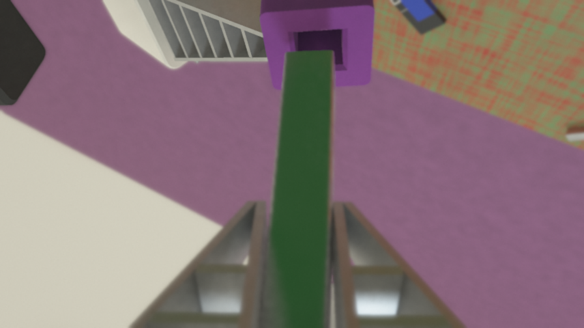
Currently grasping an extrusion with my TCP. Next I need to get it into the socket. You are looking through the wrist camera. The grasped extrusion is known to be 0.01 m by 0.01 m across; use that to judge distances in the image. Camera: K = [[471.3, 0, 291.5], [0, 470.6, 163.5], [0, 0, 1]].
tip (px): (310, 68)
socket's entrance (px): (319, 52)
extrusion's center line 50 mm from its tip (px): (297, 310)
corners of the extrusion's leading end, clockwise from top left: (284, 51), (334, 50), (335, 83), (289, 85)
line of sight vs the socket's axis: 44°
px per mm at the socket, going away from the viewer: 3.3
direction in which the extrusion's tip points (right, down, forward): [0.06, -0.85, 0.52]
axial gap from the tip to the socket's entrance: 0.008 m
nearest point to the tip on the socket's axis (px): (319, 78)
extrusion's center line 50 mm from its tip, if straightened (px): (313, 309)
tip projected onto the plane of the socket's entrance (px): (310, 41)

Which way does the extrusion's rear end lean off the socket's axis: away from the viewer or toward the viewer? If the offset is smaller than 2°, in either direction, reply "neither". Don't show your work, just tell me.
neither

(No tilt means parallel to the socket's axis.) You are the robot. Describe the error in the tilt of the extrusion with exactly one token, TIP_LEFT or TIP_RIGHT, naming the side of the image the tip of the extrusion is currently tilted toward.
TIP_RIGHT

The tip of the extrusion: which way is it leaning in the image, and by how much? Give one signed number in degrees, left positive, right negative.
-3°

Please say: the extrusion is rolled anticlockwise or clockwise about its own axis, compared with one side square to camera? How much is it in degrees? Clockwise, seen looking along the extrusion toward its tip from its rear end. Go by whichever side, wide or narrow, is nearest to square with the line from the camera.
anticlockwise, 6°

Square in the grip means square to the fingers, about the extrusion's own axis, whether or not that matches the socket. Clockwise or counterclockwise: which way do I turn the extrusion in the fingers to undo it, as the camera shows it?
clockwise

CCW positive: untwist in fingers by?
-6°

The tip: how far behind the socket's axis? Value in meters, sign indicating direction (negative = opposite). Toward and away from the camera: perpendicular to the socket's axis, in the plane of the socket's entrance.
-0.003
